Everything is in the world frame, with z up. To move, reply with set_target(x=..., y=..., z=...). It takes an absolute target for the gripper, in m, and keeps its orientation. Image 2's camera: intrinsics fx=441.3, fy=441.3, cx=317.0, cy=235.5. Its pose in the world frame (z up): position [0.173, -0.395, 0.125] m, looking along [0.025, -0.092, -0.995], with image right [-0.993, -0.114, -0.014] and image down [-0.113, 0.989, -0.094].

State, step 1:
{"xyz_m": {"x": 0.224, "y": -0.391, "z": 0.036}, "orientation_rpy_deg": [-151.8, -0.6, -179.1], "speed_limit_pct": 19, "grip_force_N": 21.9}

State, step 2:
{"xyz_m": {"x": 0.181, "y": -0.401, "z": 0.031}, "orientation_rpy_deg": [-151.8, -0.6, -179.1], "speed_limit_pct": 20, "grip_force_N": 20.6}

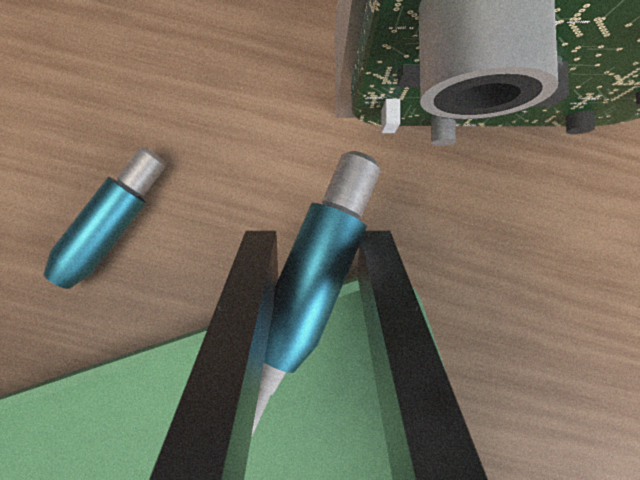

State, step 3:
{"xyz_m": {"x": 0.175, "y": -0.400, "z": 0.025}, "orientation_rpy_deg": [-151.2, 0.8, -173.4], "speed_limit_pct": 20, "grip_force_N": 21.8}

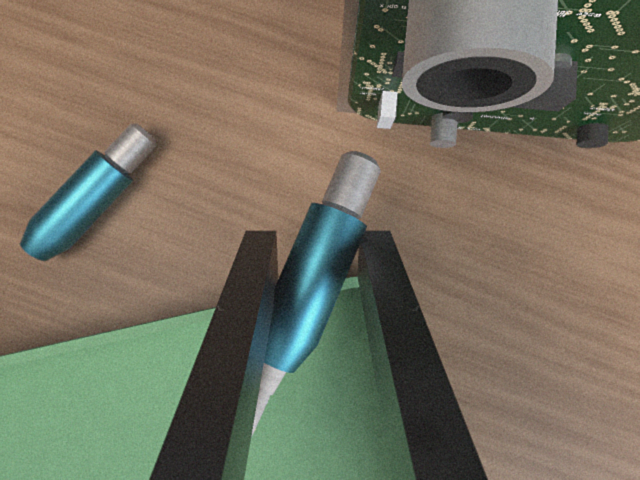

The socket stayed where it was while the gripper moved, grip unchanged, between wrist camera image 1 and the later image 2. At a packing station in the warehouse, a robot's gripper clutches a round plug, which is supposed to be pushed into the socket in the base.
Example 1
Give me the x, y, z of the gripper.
{"x": 0.175, "y": -0.400, "z": 0.025}
